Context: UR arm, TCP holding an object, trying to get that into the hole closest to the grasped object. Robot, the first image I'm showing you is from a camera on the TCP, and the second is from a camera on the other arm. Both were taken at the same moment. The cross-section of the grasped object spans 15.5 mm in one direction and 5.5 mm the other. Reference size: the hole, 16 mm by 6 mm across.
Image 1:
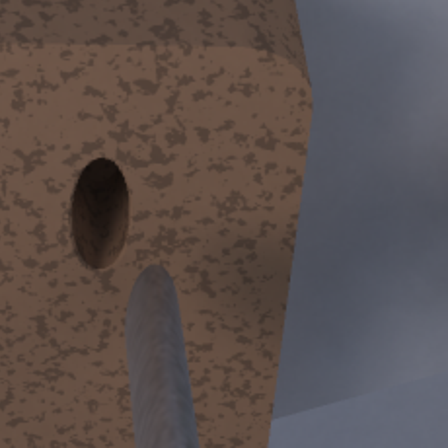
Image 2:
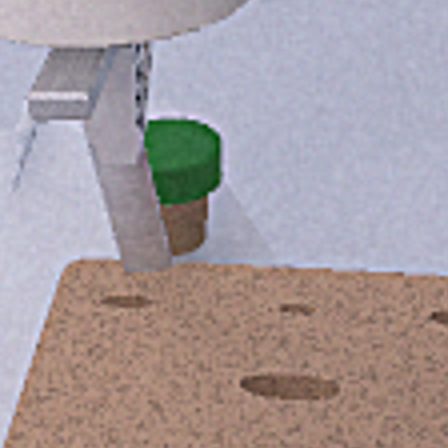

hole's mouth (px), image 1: (100, 217)
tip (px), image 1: (152, 324)
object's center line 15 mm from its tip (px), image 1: (165, 435)
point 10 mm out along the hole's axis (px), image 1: (101, 292)
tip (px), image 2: (148, 267)
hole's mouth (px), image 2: (127, 300)
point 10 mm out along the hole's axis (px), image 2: (124, 273)
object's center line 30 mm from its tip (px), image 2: (125, 180)
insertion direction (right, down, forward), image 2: [0.08, 0.73, 0.68]
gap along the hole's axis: 0.9 cm
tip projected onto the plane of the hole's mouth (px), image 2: (150, 290)
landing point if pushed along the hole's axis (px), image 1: (149, 260)
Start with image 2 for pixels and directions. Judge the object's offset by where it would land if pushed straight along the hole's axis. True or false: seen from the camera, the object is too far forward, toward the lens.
False
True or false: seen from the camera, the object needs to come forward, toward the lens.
True
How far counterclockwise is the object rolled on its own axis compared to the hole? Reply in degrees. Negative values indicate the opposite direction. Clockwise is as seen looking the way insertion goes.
0
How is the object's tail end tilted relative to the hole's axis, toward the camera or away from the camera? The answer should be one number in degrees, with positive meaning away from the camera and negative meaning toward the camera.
+4
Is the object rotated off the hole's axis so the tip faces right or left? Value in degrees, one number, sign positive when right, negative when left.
+9
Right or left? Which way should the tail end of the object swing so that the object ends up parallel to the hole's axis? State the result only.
right
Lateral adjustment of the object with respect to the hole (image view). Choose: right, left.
Left
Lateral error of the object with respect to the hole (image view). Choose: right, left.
Right
